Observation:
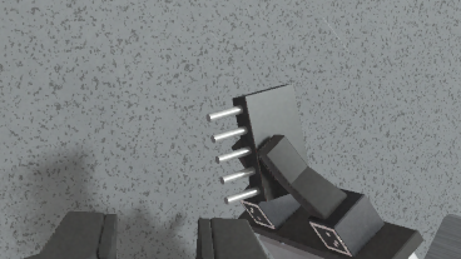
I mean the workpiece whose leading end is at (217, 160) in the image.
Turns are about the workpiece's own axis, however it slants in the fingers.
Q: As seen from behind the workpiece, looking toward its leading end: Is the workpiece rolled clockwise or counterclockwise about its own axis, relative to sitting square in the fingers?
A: Clockwise
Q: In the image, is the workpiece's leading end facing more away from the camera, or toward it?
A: Toward
